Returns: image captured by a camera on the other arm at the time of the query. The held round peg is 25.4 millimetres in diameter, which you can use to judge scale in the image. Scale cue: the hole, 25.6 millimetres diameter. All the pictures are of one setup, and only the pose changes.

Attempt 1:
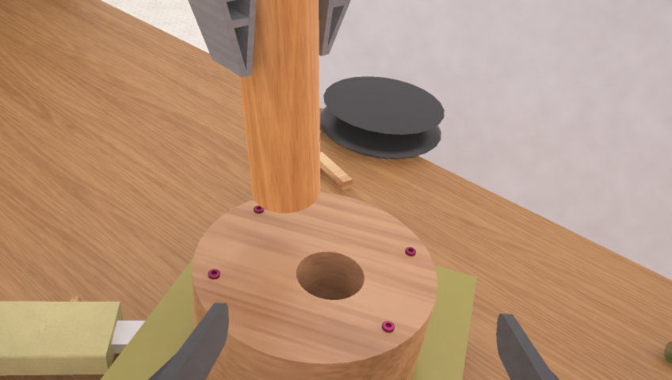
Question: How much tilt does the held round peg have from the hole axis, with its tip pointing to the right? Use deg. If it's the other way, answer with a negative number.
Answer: 6
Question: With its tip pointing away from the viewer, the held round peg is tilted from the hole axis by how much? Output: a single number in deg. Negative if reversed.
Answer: 6
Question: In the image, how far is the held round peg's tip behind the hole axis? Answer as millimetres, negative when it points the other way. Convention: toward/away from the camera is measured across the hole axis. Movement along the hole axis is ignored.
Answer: 18.7
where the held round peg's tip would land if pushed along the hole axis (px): (282,236)
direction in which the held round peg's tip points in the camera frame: [-0.01, 0.75, 0.67]

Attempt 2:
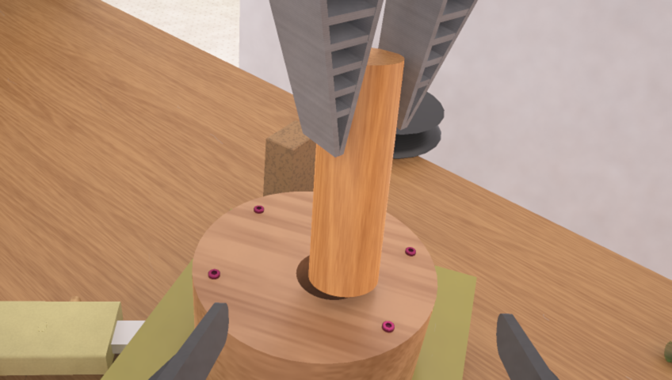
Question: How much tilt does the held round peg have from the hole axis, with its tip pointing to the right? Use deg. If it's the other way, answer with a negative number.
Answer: 3
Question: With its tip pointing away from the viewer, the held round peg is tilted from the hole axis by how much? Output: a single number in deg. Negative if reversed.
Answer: -10
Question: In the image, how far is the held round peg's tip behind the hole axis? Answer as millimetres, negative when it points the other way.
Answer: -3.8
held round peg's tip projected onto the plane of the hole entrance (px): (342,283)
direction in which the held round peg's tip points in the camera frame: [-0.07, 0.90, 0.43]

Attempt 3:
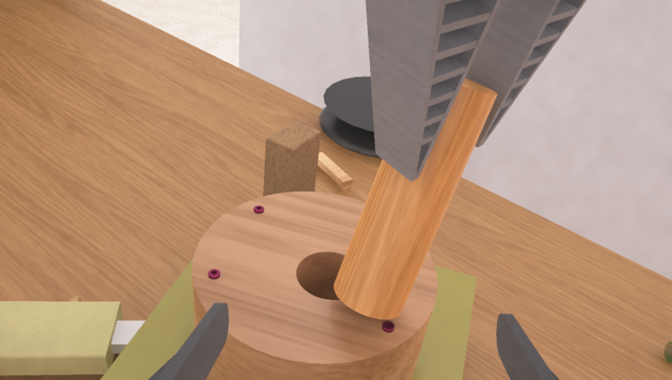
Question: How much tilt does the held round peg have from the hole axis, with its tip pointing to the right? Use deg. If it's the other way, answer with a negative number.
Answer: -11
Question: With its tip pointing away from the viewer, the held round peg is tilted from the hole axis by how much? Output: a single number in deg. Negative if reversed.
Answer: -16
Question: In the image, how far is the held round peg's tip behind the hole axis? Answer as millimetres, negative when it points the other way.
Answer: -12.1
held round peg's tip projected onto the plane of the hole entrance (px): (366,305)
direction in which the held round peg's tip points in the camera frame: [-0.32, 0.88, 0.34]

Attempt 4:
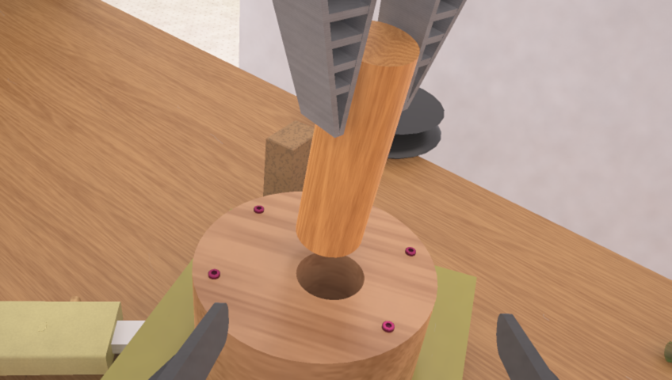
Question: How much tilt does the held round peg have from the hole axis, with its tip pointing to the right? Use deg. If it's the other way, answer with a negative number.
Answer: -4
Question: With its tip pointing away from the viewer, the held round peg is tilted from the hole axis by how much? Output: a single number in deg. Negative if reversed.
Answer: 7
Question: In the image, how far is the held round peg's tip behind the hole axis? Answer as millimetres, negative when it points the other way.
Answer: 10.9
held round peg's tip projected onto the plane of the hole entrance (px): (326,254)
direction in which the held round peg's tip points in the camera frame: [-0.17, 0.72, 0.68]

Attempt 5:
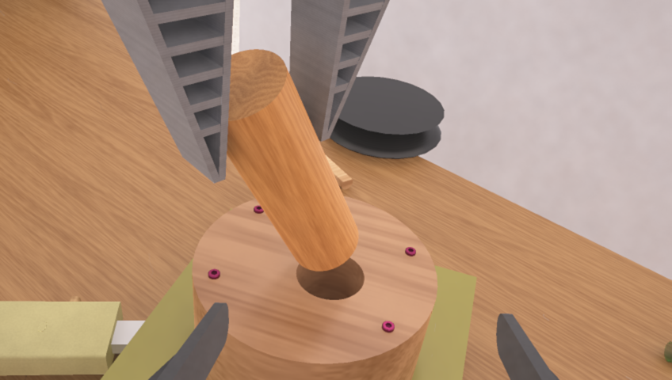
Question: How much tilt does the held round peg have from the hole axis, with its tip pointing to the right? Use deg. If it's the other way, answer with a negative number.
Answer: 19
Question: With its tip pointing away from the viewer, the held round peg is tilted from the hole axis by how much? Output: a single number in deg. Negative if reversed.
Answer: 21
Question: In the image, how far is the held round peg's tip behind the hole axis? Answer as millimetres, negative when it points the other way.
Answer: 3.3
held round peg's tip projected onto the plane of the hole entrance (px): (321,267)
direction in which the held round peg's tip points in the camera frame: [0.25, 0.56, 0.79]

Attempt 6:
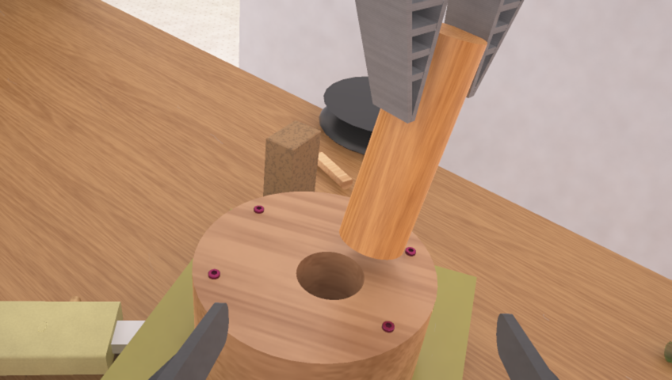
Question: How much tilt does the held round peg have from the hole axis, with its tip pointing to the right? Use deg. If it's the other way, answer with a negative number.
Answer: -9
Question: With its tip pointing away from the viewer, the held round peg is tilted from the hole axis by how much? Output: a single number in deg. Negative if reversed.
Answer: -10
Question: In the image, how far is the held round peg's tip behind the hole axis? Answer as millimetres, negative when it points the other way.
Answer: 10.5
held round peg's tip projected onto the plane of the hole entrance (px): (367,261)
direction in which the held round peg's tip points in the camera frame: [-0.28, 0.86, 0.43]

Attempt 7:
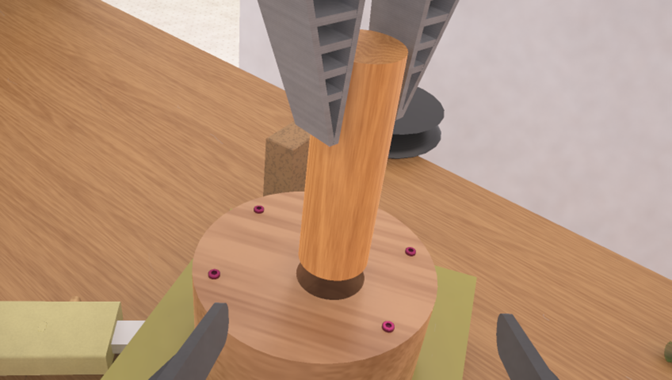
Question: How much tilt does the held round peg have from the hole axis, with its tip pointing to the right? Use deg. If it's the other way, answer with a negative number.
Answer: 0
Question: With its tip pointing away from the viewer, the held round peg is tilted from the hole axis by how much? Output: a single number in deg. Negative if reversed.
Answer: 0
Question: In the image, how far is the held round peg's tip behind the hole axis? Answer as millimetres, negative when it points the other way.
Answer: 0.0
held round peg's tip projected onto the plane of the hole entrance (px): (330,274)
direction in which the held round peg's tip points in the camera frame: [-0.11, 0.81, 0.58]

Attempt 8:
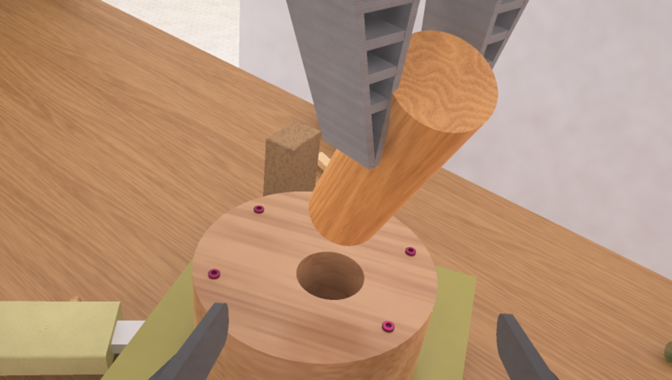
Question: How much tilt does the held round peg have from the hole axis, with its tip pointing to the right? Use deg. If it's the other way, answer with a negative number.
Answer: -12
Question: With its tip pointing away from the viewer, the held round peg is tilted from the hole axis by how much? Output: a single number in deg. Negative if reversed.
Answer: 30
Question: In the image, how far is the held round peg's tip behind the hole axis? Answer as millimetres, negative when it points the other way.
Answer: -3.0
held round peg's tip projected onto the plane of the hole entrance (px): (334,281)
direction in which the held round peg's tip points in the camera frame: [-0.24, 0.37, 0.89]
